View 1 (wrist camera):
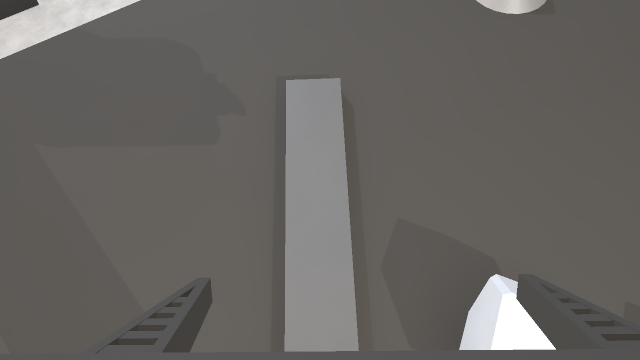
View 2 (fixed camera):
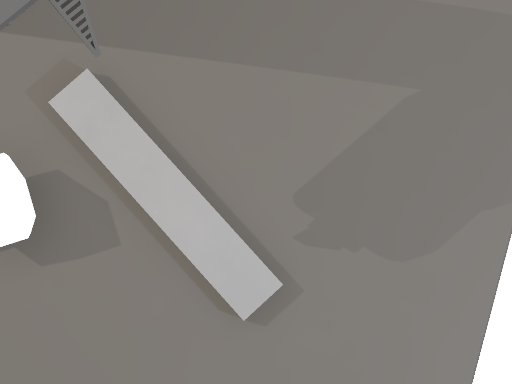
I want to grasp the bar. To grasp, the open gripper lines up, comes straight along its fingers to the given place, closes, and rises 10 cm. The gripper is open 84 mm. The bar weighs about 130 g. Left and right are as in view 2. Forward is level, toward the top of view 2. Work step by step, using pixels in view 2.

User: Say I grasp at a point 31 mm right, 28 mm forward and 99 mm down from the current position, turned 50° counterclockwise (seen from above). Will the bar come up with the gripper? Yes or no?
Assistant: Open fingertips: (122, 40) and (121, 147)
Their height above the table: 55 mm
Way in: clear.
Between the pads: nothing. They close 61 mm to the side of it.
Answer: No
